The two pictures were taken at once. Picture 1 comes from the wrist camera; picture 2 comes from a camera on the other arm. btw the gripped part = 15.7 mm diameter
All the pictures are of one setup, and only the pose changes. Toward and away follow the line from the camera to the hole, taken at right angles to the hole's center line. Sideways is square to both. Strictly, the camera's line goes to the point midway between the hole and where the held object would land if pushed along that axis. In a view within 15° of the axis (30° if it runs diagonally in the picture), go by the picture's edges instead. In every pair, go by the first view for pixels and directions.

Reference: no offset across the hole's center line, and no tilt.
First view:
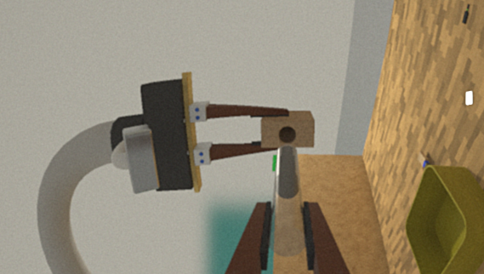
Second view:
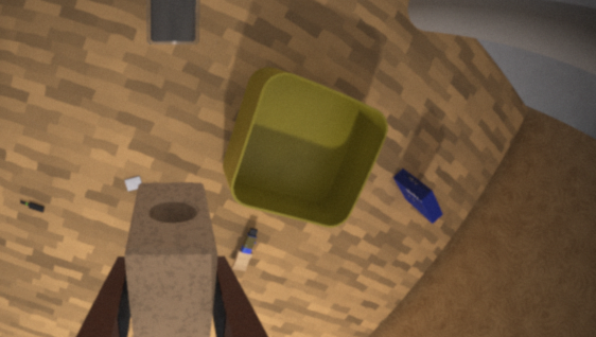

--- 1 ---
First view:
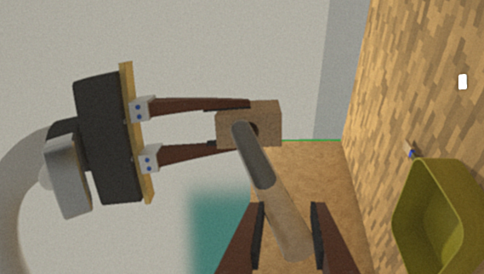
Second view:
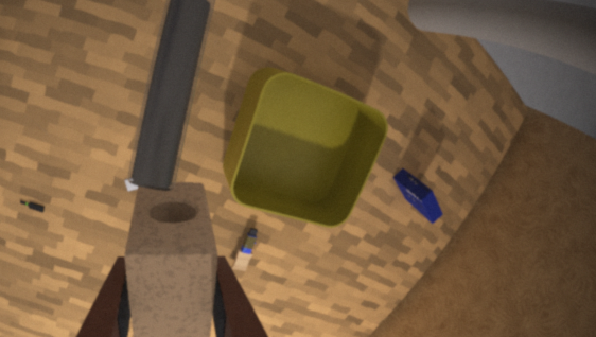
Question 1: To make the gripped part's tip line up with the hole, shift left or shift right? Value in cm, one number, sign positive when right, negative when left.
+0.70
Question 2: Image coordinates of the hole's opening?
(248, 132)
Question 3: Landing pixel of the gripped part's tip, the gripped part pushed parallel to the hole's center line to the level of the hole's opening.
(240, 123)

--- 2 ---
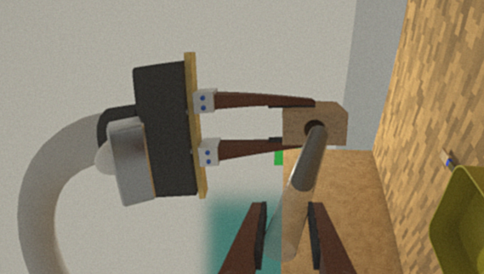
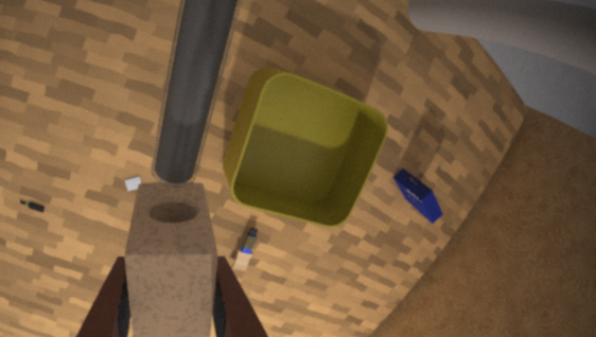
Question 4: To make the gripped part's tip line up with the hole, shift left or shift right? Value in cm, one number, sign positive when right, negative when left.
-0.20
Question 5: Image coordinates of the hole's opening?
(314, 130)
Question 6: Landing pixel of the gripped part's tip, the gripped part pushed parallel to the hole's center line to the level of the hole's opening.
(317, 130)

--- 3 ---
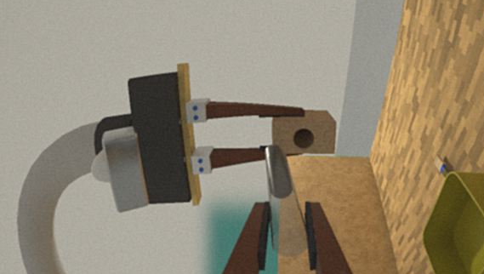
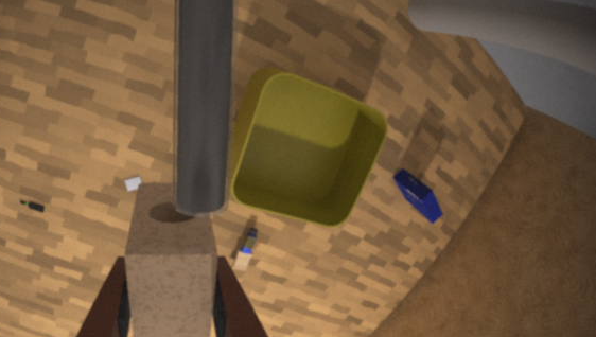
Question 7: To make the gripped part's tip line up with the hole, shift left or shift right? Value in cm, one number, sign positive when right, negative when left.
+2.31
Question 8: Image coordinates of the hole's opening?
(303, 138)
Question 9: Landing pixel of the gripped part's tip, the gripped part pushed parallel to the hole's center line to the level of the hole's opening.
(275, 147)

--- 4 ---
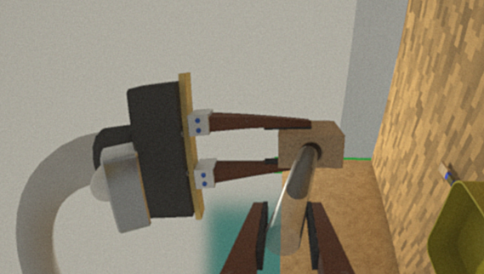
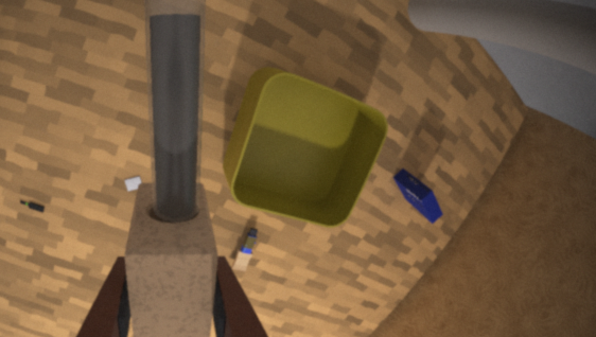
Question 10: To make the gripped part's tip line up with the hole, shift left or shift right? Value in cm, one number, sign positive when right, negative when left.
+0.28
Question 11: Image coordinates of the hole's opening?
(311, 153)
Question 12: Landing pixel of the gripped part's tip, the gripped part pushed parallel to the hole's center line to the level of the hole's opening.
(307, 154)
